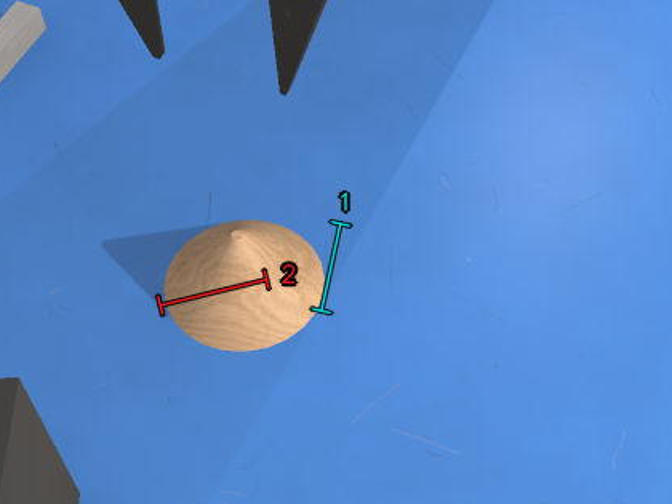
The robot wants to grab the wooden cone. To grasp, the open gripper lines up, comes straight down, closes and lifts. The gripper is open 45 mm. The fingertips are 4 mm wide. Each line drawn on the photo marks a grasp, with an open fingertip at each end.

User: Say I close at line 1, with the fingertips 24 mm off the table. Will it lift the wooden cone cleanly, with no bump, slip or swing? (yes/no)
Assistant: no
